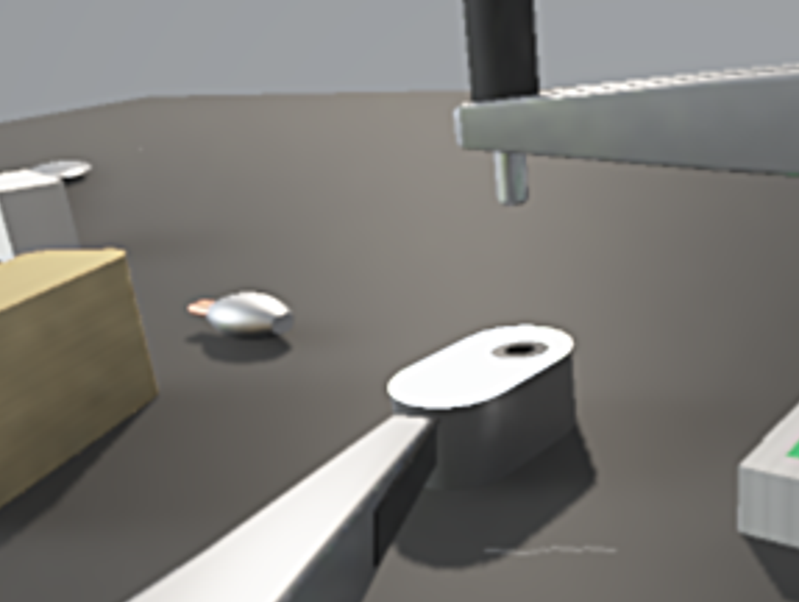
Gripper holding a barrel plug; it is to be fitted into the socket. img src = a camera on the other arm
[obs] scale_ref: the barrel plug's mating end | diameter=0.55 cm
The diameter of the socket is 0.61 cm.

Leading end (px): [513, 204]
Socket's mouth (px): [520, 350]
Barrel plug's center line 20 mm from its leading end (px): [505, 87]
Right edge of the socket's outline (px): [536, 348]
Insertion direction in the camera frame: [0.04, 0.93, 0.36]
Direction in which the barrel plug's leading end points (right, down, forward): [0.03, 0.95, 0.31]
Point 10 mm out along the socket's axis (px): [515, 299]
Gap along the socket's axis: 27.8 mm
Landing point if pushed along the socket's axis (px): [527, 350]
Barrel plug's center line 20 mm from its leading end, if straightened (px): [503, 87]
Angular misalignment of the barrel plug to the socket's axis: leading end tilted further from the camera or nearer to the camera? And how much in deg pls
3° nearer
